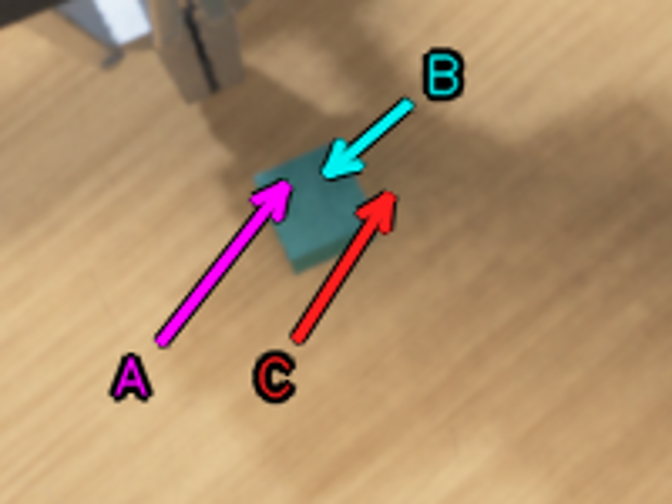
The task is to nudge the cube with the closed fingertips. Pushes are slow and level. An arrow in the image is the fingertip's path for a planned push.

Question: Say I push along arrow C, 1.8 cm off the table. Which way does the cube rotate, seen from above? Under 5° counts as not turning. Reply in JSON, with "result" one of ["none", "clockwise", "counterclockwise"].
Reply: {"result": "counterclockwise"}
